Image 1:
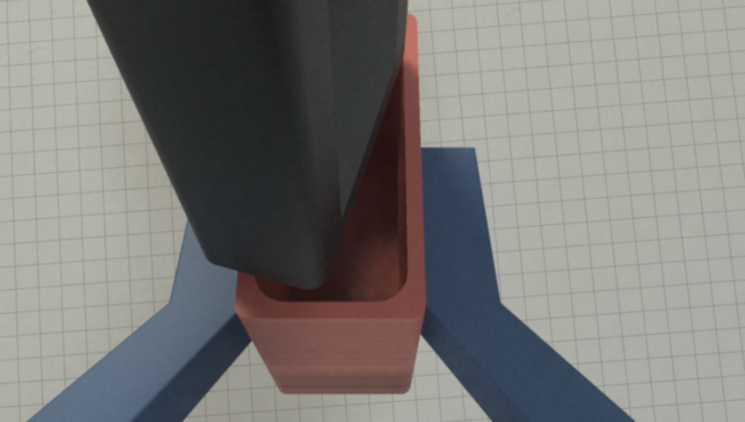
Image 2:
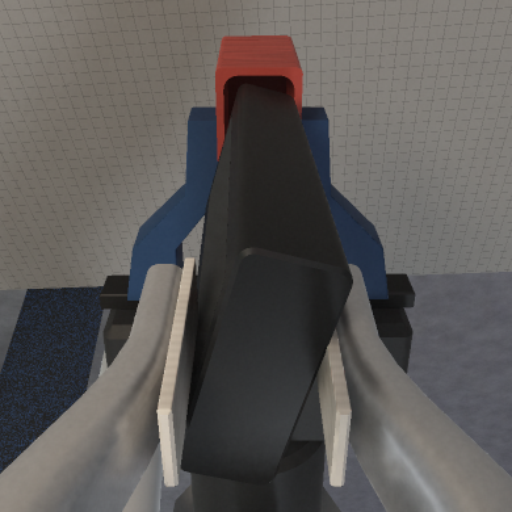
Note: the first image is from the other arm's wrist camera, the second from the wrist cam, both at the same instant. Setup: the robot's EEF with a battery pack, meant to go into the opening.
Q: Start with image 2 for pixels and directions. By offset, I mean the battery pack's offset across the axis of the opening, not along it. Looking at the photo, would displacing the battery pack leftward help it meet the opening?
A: No
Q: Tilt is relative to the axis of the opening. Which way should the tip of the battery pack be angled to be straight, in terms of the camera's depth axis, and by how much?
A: Toward the camera, 2°
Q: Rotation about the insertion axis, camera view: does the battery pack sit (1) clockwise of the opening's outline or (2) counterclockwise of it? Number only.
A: 1
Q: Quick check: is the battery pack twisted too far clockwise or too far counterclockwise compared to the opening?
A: clockwise
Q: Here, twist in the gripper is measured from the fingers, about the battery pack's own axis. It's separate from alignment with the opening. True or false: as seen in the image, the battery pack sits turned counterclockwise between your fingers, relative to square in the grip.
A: False
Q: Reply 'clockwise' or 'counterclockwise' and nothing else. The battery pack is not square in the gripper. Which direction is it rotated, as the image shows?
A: clockwise
